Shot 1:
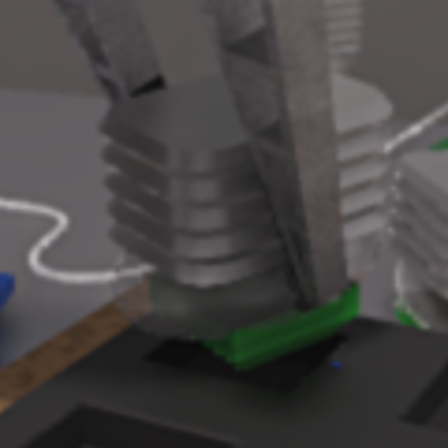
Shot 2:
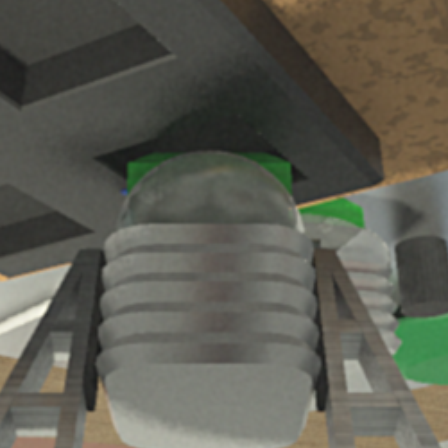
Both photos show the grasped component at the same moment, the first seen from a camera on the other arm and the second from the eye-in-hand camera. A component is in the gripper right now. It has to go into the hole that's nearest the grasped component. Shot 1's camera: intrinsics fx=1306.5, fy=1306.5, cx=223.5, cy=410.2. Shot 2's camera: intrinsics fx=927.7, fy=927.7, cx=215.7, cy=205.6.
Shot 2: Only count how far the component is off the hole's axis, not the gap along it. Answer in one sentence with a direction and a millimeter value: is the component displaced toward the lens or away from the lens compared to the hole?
It is displaced 2.0 mm away from the lens.

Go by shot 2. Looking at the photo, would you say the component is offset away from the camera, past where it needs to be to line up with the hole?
Yes

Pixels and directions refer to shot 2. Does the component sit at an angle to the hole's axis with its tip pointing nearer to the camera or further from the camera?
Further

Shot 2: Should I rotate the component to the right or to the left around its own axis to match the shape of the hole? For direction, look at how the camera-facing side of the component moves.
Left
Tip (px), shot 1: (254, 333)
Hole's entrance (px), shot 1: (248, 346)
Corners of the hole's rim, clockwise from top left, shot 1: (143, 358), (214, 306), (349, 335), (288, 392)
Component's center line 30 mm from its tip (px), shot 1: (248, 190)
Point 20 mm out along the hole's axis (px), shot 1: (252, 250)
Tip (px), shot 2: (209, 182)
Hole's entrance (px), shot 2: (204, 168)
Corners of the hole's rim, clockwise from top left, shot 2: (95, 158), (236, 114), (306, 178), (177, 212)
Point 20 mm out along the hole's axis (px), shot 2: (207, 264)
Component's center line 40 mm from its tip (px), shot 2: (209, 374)
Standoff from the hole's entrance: 2.1 mm
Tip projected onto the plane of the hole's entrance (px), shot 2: (209, 173)
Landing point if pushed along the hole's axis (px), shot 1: (254, 342)

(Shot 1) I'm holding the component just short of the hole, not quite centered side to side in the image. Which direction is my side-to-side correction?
Leftward.
